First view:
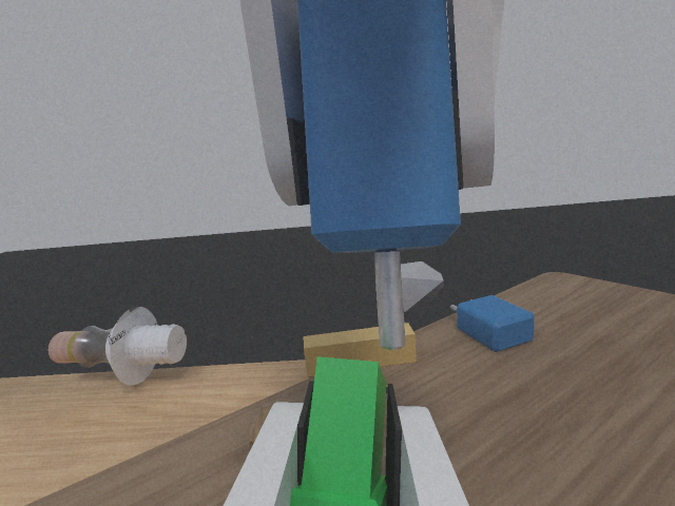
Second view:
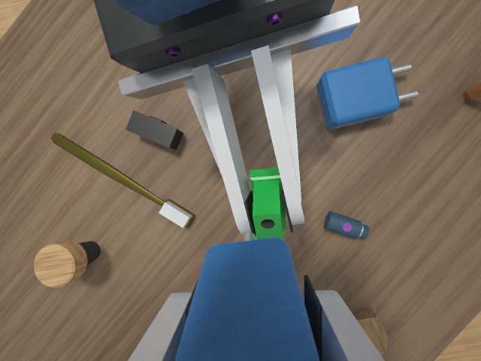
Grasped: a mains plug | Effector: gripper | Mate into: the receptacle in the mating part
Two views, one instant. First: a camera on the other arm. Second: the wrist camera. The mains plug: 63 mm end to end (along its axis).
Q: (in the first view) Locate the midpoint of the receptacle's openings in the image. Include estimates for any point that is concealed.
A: (357, 371)

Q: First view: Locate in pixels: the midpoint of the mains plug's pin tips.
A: (393, 335)

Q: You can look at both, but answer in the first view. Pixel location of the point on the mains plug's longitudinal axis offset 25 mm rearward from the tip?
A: (385, 207)

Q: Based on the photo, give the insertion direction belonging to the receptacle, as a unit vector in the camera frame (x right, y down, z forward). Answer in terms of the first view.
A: [-0.10, 0.91, -0.39]

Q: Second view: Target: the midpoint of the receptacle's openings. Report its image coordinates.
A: (270, 241)

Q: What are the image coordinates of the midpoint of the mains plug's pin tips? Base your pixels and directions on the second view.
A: (253, 261)

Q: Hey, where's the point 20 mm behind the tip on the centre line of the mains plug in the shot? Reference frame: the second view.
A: (254, 300)

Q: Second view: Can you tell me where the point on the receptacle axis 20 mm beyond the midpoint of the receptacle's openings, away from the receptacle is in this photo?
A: (271, 292)

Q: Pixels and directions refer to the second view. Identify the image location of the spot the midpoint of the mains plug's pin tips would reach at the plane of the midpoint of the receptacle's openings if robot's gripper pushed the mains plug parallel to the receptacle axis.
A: (254, 244)

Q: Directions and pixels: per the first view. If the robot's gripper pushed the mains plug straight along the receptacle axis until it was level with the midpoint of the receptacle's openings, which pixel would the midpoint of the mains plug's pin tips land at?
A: (391, 375)

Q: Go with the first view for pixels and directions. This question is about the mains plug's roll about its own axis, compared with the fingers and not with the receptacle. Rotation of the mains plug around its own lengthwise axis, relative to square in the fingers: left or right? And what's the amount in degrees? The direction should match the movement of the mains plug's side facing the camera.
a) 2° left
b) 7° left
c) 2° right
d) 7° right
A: d

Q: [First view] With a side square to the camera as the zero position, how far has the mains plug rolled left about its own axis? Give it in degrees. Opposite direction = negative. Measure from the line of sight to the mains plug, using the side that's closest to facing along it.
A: 1

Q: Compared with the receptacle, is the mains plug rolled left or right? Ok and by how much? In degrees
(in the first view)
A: 1° right

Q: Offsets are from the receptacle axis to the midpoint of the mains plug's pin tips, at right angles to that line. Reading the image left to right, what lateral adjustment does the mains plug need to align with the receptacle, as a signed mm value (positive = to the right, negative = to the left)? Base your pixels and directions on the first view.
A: -6.3 mm

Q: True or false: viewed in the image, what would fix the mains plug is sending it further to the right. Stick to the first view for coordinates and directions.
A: False

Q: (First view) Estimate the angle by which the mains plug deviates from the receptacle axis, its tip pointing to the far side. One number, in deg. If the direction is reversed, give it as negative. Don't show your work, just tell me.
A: 23

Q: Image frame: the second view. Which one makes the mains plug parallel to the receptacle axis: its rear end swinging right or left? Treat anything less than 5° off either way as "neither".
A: neither

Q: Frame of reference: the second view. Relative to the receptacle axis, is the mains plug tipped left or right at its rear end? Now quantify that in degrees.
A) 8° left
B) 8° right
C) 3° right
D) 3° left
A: C
